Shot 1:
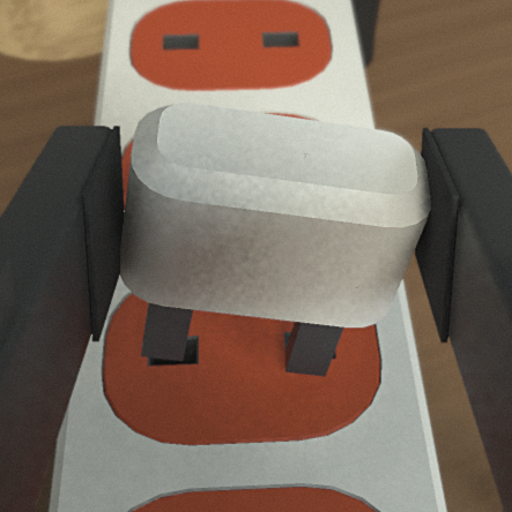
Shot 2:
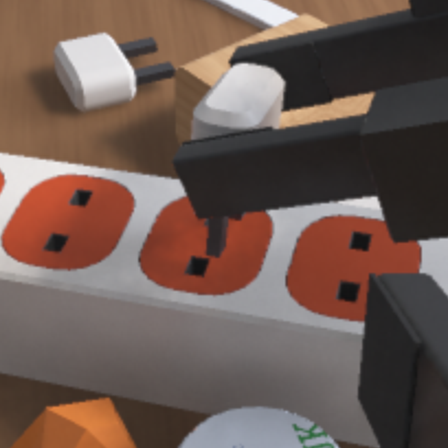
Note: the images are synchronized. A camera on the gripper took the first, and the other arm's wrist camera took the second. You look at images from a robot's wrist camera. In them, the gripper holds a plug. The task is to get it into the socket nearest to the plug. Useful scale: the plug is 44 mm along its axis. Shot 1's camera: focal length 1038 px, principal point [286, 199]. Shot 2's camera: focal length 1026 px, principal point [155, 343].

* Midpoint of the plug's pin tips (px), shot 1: [234, 357]
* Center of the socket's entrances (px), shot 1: [241, 348]
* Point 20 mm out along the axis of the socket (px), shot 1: [239, 263]
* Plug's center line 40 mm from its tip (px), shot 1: [283, 172]
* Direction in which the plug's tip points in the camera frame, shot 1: [-0.19, 0.69, 0.70]
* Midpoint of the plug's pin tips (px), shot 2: [226, 233]
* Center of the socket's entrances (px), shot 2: [207, 241]
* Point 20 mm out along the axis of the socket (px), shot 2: [206, 187]
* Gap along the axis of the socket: 5.4 mm
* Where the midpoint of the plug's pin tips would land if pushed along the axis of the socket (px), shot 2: [226, 247]
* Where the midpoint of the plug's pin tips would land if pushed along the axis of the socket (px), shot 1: [235, 379]
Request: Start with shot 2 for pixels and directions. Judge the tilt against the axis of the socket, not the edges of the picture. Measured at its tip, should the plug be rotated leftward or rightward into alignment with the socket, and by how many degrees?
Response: Rightward, 4.4°
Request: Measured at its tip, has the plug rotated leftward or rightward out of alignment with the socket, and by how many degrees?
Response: Leftward, 4.4°
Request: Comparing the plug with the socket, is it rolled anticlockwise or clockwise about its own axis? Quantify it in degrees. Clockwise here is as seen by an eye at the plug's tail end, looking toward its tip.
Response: Clockwise, 3.0°
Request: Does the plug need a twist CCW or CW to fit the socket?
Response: It needs a 3.0° twist CCW.
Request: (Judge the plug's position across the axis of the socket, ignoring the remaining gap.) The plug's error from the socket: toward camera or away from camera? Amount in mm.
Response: Toward camera, 2.7 mm.
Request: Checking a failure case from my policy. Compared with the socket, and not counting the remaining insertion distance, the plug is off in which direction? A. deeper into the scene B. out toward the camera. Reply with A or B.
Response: B
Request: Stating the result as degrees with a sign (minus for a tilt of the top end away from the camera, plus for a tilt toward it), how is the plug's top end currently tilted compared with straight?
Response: -9.4°
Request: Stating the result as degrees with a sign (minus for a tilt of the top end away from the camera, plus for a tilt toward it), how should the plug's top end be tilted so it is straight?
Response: +9.4°
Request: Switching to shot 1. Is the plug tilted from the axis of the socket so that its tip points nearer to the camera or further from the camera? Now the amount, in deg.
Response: Further, 2.1°
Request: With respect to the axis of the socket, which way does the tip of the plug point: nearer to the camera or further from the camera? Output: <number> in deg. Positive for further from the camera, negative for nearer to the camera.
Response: 2.1
